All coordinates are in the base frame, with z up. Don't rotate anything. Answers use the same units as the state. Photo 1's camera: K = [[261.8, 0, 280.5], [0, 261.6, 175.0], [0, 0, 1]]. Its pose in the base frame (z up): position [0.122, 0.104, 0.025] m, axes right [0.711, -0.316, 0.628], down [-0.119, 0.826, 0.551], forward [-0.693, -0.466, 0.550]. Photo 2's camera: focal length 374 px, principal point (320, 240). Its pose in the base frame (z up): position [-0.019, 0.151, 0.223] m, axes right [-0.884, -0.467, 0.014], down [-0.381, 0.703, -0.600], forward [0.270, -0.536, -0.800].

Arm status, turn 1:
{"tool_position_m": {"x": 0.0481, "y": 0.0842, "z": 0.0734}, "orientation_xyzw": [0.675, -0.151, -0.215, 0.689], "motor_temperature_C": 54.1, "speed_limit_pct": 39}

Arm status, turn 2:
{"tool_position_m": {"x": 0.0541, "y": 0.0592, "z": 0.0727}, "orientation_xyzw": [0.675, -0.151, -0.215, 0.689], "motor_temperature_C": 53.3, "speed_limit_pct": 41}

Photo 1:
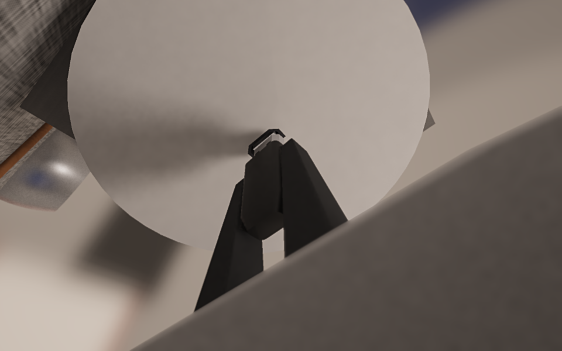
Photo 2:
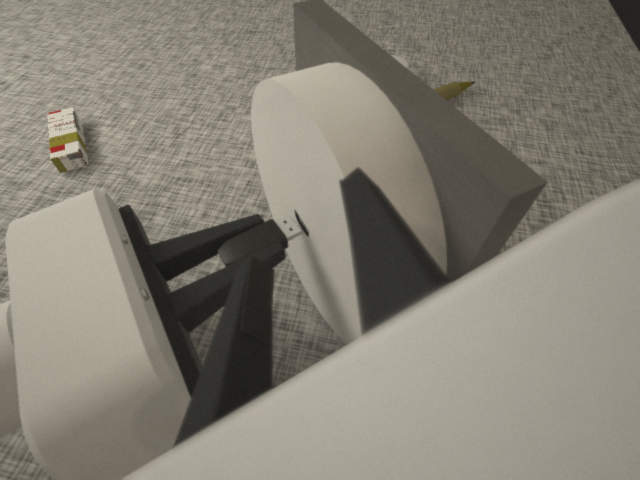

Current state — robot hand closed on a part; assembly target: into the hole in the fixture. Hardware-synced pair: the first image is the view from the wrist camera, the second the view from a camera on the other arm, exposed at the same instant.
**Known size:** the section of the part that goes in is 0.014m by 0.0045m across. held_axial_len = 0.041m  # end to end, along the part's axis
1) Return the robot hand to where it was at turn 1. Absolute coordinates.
{"x": 0.0481, "y": 0.0842, "z": 0.0734}

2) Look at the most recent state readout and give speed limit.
41%
